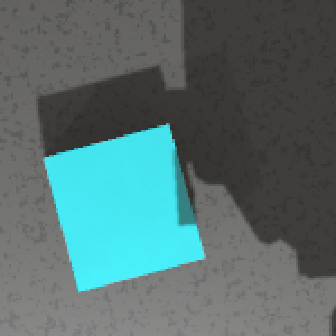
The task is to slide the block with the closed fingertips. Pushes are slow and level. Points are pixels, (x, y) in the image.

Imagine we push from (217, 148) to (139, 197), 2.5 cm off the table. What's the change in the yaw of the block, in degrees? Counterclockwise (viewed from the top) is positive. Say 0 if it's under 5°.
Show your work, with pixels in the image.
In the image, it goes mostly left.
The center of mass is at (122, 206).
The push's line passes through the center of mass.
Pushing left, through the center of mass, slides it with almost no turn.
Answer: 0
